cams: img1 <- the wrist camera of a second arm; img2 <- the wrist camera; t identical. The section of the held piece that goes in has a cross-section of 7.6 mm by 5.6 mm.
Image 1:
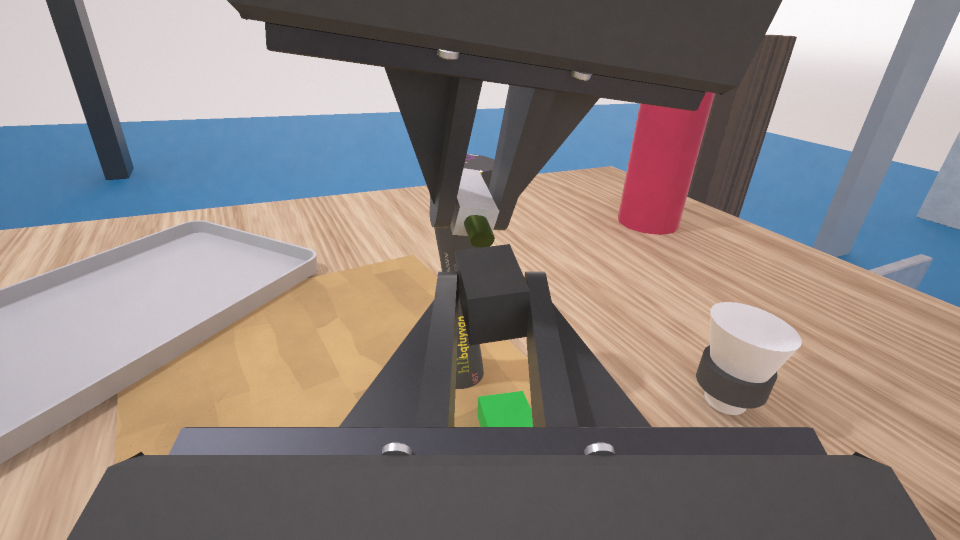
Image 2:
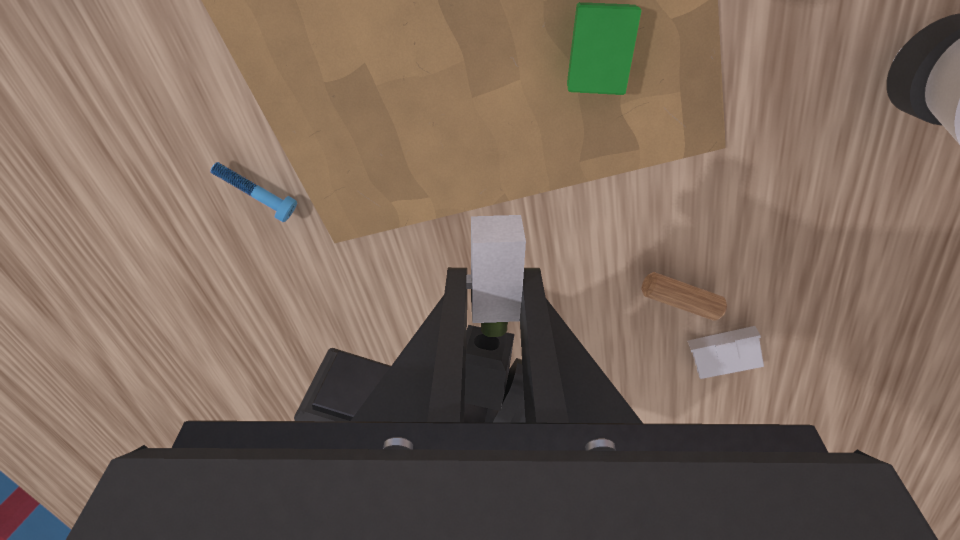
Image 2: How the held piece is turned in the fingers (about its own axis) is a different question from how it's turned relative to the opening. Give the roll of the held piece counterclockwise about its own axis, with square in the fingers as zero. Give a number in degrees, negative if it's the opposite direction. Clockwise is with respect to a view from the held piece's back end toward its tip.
+3
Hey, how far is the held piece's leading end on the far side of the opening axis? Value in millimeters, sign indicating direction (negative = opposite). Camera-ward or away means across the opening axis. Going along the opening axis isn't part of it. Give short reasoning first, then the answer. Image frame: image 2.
Image 2: tip at (494, 329), opening at (487, 342)
Image 1: tip at (482, 240), opening at (481, 266)
Let g be the gap along the axis, d the offset away from image 2's camera, and s the offset to the right in image 2
s ≈ 1.7 mm
In image 2 it looks 3.7 mm out along the axis: 0.64 g + 0.77 d - 0.01 s = 3.7
In image 1 it looks 7.3 mm out along the axis: 0.6 g - 0.75 d - 0.28 s = 7.3
Solving: g = 9.3 mm, d = -2.9 mm
=> -2.9
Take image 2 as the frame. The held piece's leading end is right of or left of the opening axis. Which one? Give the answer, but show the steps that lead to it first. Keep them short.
Tip at (494, 329), opening at (487, 342)
Gap along the axis ≈ 9.3 mm
Pushed straight in, it lands at (491, 350)
Its miss has a component of 5.7 px right
Scale that way ≈ 3.34 px/mm
Offset = 5.7 / 3.34 = 1.7 mm
=> Right
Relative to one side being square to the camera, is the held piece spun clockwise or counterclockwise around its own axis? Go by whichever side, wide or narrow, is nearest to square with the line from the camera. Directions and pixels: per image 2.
Counterclockwise
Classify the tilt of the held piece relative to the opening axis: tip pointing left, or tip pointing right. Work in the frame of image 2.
Right
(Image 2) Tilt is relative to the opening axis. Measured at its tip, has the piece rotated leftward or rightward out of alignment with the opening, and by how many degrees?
Rightward, 2°
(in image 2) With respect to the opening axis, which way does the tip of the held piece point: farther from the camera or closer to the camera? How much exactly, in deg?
3° farther
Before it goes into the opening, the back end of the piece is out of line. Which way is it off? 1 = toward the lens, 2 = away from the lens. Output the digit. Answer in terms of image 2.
1
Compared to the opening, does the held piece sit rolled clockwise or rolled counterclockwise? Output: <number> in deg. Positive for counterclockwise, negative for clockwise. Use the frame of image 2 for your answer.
+16
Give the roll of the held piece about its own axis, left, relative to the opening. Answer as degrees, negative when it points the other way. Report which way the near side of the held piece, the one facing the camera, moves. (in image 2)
-16
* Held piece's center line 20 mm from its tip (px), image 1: (468, 205)
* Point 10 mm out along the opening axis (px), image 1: (475, 247)
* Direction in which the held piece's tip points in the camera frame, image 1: [0.22, 0.62, -0.75]
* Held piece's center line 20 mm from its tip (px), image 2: (495, 280)
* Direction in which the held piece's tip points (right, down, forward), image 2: [0.00, 0.72, 0.70]
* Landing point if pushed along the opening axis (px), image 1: (488, 257)
